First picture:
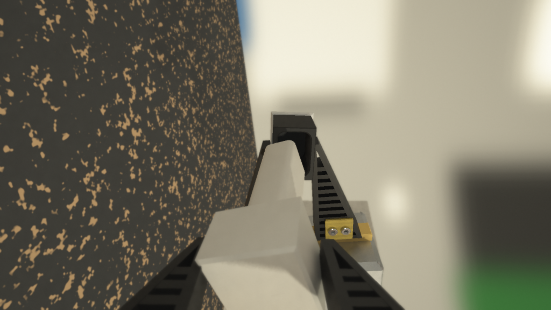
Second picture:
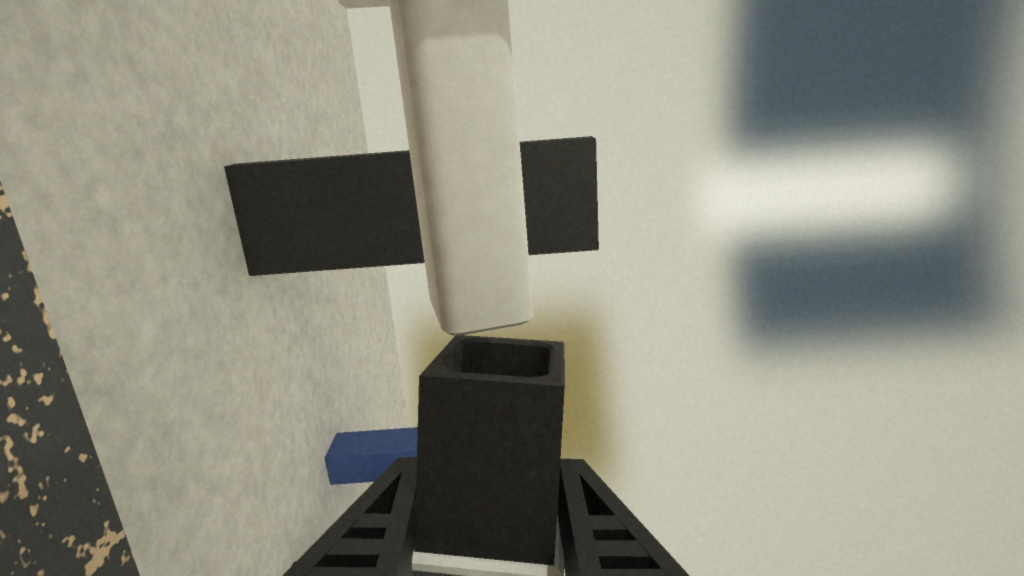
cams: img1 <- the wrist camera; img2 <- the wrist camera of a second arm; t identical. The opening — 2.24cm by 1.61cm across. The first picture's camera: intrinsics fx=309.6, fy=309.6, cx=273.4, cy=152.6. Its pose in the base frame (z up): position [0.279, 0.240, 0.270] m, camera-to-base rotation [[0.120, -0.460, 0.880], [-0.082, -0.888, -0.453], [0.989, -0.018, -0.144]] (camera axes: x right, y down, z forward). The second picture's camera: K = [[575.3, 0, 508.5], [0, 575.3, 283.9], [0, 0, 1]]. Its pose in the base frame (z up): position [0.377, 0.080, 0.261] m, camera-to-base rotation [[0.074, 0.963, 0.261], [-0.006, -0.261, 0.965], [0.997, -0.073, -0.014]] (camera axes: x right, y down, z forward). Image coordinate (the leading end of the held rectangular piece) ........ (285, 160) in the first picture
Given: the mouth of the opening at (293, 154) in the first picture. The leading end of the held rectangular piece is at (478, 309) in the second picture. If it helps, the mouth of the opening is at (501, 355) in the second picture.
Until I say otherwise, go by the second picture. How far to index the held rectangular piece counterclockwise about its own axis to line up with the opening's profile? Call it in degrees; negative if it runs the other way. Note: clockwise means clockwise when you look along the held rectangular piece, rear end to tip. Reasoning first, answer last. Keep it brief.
Across its tip, its midline runs from (439, 316) to (516, 303)
Matched to the opening, that would run from (440, 311) to (517, 307)
So it's rolled about 19° counterclockwise
=> -19
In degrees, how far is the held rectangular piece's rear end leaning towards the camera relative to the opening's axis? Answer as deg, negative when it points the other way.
+11
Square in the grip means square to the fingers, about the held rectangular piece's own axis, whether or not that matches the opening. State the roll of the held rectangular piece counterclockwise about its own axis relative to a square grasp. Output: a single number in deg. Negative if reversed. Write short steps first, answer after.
Across its tip, its midline runs from (439, 316) to (516, 303)
Square in the fingers, that would run from (440, 311) to (517, 307)
So it's rolled about 20° counterclockwise
=> +20
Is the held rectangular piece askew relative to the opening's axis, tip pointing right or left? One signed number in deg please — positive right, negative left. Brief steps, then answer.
Tip at (478, 309)
30 mm back along its center line: (457, 120)
If it were straight, that would be at (485, 122)
The difference has a component of 26.5 px left
At about 6.55 px/mm, that's 26.5 / 6.55 = 4.0 mm
Its rear end leans asin(4.0 / 30) = 8° that way, so its tip points right
=> +8
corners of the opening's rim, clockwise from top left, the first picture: (277, 132), (311, 132), (308, 176), (276, 175)
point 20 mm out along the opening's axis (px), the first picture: (295, 170)
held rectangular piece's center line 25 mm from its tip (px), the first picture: (279, 193)
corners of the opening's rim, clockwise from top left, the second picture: (465, 337), (551, 343), (548, 377), (439, 369)
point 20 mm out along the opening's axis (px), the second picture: (506, 234)
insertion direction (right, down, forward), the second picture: [-0.04, 0.99, 0.12]
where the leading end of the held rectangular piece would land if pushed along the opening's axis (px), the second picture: (476, 353)
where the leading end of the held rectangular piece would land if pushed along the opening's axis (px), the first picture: (285, 155)
